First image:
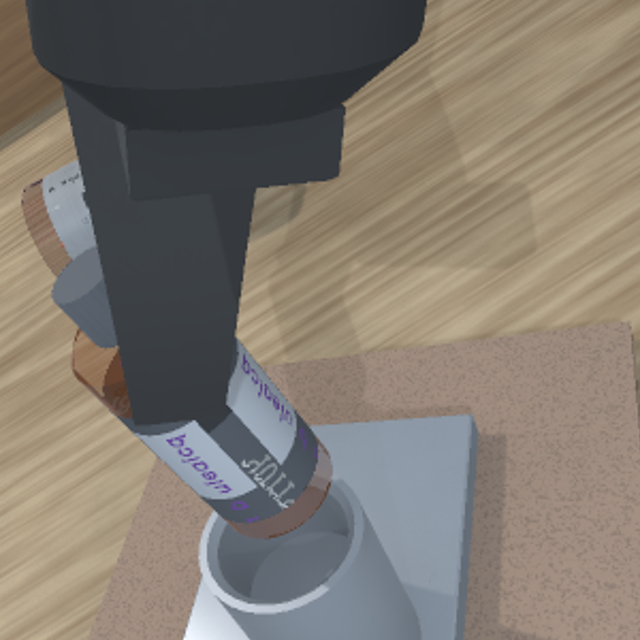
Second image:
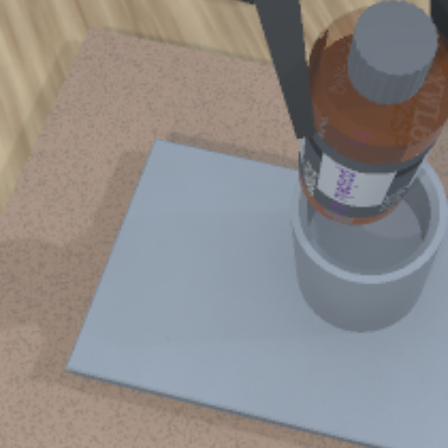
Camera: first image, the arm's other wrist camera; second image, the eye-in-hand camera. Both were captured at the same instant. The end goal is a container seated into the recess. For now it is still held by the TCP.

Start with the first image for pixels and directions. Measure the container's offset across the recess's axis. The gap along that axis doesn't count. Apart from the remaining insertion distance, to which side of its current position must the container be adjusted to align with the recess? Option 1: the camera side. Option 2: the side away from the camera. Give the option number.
1
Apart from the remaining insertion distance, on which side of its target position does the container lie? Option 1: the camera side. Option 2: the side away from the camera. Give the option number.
2
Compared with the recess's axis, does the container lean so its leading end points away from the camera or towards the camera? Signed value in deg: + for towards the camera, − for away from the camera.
0
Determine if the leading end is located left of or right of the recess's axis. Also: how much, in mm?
5.9 mm right
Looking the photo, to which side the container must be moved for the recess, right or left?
Left
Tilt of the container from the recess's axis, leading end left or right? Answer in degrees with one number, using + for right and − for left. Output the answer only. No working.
8
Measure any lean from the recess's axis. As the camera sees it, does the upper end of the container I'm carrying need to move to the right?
Yes
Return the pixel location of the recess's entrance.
(277, 534)
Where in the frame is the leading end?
(279, 488)
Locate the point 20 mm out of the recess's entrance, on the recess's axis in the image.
(243, 482)
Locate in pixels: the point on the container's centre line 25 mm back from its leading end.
(221, 425)
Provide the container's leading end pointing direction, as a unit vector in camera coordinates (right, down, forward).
[0.57, 0.58, 0.57]
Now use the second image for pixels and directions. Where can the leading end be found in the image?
(353, 172)
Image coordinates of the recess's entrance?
(369, 206)
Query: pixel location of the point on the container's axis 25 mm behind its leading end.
(364, 137)
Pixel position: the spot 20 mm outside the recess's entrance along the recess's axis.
(373, 173)
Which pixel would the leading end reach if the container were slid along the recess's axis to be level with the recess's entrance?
(352, 189)
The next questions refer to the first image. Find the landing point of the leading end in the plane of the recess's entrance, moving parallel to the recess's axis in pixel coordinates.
(296, 515)
